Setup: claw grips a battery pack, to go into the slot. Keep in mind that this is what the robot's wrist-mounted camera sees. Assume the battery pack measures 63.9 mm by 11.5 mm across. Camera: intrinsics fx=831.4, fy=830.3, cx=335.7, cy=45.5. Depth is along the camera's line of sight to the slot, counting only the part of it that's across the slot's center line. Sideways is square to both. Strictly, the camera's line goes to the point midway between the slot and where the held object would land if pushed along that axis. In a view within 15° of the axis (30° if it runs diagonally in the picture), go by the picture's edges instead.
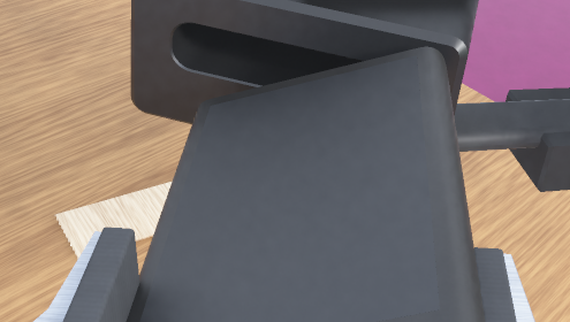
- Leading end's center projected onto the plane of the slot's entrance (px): (325, 79)

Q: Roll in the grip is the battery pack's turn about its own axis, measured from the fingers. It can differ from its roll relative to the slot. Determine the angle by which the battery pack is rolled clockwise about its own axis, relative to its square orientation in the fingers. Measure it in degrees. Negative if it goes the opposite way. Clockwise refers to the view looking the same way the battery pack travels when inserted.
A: -19
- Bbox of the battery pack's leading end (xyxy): [204, 52, 440, 126]
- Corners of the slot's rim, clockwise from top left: (172, 19), (423, 75), (414, 122), (171, 65)
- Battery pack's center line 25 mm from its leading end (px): (313, 148)
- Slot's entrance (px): (292, 70)

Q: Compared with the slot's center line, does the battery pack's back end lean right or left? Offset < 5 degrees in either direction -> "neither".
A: Right

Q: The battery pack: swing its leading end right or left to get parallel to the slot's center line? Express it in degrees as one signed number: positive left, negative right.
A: -10
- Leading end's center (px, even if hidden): (319, 90)

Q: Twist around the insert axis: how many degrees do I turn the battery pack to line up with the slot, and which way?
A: 24°, clockwise

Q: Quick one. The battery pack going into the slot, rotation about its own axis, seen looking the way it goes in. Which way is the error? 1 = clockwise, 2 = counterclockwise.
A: 2
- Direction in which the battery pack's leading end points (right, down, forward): [0.04, -0.47, 0.88]
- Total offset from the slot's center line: 9 mm
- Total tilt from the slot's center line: 11 degrees
